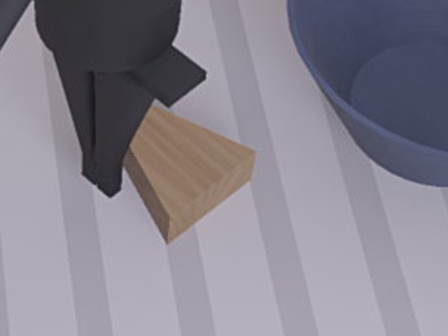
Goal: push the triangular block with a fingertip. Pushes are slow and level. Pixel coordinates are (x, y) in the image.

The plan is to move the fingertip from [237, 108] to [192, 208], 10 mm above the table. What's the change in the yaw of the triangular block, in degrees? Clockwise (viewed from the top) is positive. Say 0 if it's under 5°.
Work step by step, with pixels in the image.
In the image, it goes mostly down.
The center of mass is at [169, 161].
The push's line passes right of the center of mass.
Pushing down, right of the center of mass, turns it clockwise.
Answer: 50
